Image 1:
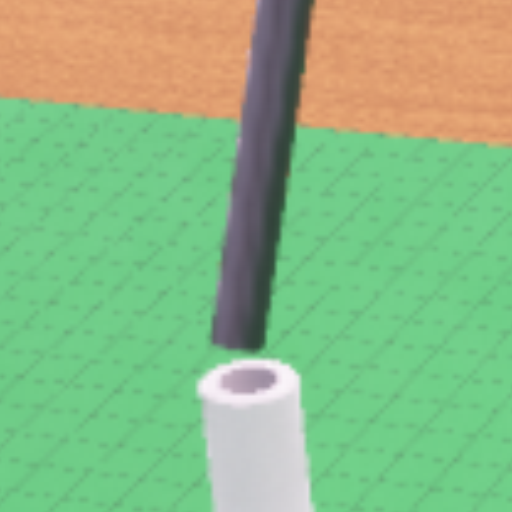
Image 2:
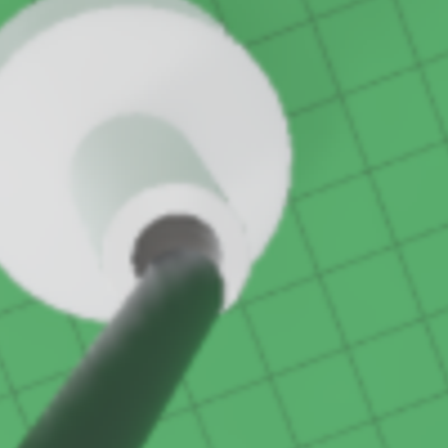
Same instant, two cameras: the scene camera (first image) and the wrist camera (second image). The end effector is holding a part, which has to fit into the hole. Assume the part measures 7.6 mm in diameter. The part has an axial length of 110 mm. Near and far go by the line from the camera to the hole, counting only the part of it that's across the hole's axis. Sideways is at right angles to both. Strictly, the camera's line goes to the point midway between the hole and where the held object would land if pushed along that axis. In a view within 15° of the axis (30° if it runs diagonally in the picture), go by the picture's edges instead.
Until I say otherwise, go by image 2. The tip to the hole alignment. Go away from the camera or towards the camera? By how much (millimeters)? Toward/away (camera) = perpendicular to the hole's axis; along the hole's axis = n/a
Towards, 1 mm
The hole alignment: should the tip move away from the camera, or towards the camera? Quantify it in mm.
Towards, 1 mm
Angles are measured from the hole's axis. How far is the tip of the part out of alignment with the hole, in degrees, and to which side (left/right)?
16 degrees, right
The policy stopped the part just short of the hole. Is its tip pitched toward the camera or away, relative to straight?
Its tip is pitched away from the camera.
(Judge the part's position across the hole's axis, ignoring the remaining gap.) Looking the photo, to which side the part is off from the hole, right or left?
Left
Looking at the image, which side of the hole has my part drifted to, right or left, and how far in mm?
Left, 1 mm
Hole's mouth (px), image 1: (248, 380)
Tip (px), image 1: (236, 344)
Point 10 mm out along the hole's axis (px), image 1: (241, 314)
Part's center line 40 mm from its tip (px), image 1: (278, 54)
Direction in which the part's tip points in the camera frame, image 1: [-0.16, 0.92, 0.35]
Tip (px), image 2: (184, 289)
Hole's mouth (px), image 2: (176, 257)
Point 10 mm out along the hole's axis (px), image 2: (193, 288)
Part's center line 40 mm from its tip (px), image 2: (92, 431)
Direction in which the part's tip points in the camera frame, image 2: [0.31, -0.16, 0.94]
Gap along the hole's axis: 5 mm
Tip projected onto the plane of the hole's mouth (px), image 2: (176, 274)
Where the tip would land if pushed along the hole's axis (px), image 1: (240, 377)
